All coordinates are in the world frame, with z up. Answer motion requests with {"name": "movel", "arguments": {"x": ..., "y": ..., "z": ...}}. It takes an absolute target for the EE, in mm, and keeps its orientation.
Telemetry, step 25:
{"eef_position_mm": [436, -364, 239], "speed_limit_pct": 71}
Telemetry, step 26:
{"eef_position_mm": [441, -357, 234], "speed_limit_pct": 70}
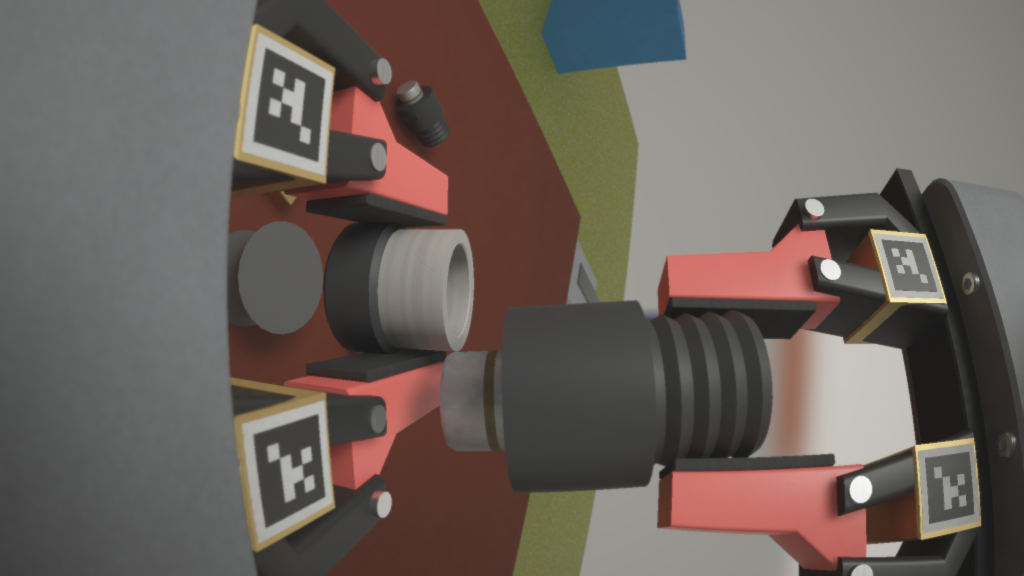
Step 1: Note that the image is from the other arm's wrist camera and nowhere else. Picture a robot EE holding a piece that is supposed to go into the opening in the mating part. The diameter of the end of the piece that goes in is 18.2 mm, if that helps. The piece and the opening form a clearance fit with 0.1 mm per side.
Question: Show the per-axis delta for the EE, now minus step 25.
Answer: [5, 7, -5]
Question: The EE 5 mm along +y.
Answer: {"name": "movel", "arguments": {"x": 441, "y": -352, "z": 234}}
